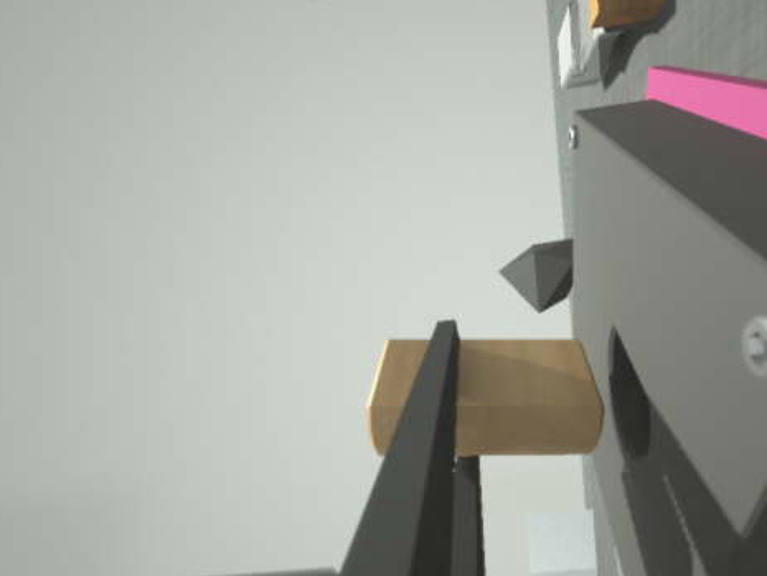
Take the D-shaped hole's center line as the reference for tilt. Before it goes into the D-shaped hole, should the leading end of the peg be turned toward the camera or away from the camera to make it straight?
toward

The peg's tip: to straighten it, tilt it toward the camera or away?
Toward, by 7°.

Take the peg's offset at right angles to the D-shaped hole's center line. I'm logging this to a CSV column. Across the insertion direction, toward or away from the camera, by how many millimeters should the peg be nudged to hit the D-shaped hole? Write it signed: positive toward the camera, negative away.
5.7

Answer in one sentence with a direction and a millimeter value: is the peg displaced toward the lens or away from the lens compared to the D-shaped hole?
It is displaced 5.7 mm away from the lens.

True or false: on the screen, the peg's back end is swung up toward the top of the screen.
True
